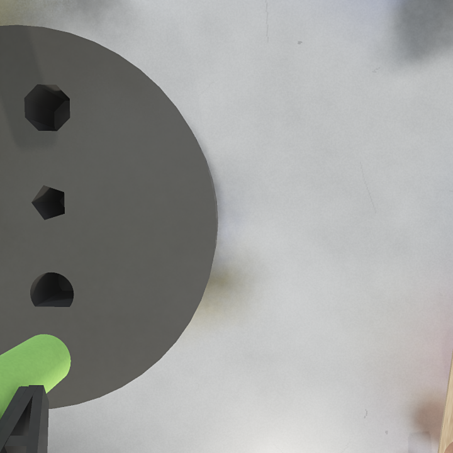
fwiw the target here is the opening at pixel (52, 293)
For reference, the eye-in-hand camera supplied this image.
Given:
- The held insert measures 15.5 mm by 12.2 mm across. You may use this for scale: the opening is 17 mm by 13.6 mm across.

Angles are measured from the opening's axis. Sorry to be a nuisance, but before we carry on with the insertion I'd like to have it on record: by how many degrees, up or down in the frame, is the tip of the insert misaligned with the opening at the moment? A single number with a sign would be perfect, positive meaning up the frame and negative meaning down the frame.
-3.5°
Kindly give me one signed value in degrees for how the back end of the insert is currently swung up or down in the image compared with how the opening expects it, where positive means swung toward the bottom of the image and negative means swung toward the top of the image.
-3.5°
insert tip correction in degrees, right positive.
-2.3
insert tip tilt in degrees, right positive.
2.3
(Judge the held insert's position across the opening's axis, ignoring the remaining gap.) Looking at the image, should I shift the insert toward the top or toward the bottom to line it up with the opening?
Shift it toward the top of the image.
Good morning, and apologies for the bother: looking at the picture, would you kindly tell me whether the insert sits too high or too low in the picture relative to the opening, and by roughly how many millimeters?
Too low, by 10.1 mm
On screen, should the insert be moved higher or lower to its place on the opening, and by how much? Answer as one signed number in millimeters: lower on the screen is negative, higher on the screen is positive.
+10.1 mm
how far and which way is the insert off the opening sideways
14.5 mm right
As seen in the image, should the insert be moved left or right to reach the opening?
Left
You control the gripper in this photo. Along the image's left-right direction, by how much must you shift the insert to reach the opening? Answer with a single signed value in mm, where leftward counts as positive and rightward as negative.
+14.5 mm
